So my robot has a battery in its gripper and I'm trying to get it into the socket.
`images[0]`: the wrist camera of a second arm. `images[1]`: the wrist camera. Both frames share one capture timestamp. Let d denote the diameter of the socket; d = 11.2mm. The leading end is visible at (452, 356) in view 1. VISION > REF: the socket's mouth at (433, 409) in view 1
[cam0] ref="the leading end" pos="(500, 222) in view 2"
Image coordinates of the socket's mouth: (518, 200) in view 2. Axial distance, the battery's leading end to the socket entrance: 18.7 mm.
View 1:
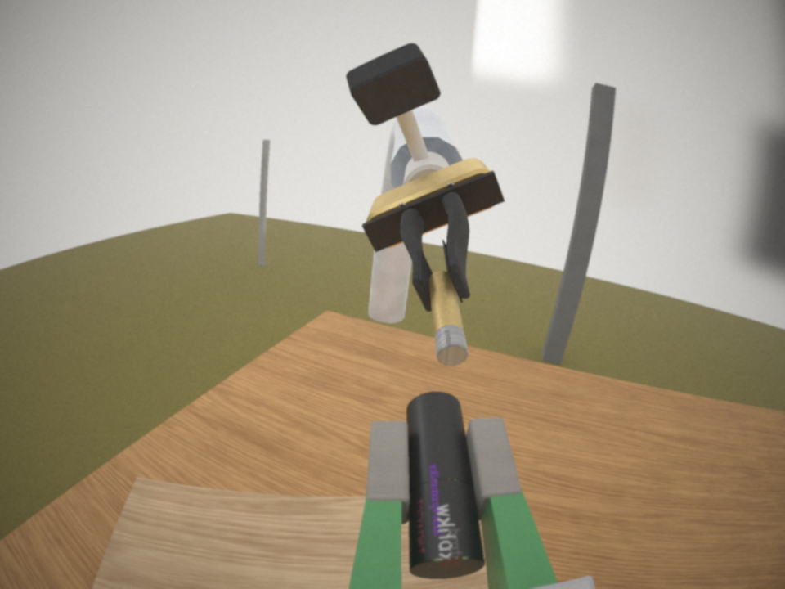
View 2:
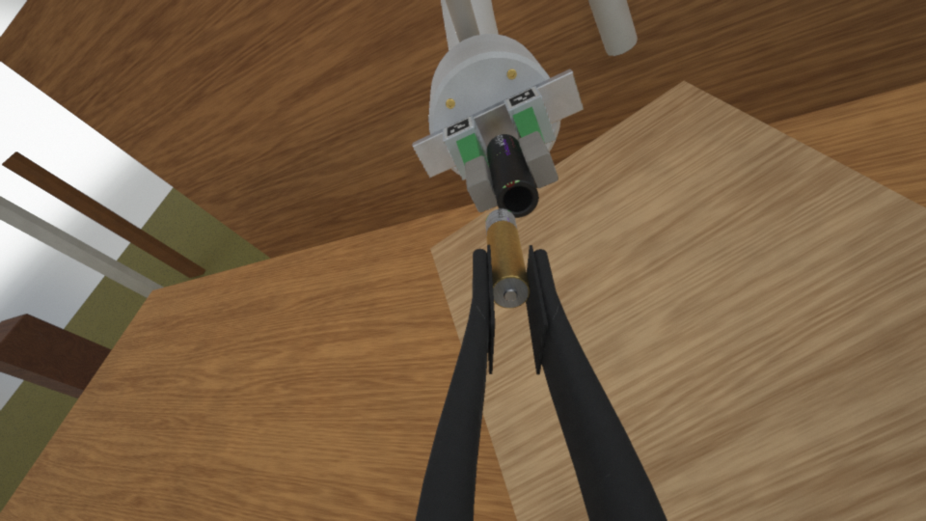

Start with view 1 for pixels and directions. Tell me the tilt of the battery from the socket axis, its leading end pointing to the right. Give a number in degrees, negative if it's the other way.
-1

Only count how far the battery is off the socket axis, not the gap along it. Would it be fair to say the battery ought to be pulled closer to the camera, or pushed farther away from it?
pushed

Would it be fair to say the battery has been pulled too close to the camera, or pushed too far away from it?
pulled

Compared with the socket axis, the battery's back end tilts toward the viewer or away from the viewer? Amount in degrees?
7° toward

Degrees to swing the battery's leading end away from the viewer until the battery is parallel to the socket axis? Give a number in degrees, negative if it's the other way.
-7

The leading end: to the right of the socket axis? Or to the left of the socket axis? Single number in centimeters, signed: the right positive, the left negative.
0.82
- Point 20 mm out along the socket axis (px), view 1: (429, 366)
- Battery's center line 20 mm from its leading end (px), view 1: (446, 317)
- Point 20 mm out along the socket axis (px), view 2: (526, 227)
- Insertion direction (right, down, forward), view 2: [-0.04, -0.59, 0.81]
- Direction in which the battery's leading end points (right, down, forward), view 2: [0.01, -0.50, 0.87]
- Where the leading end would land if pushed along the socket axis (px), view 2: (495, 197)
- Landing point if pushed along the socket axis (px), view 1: (460, 397)
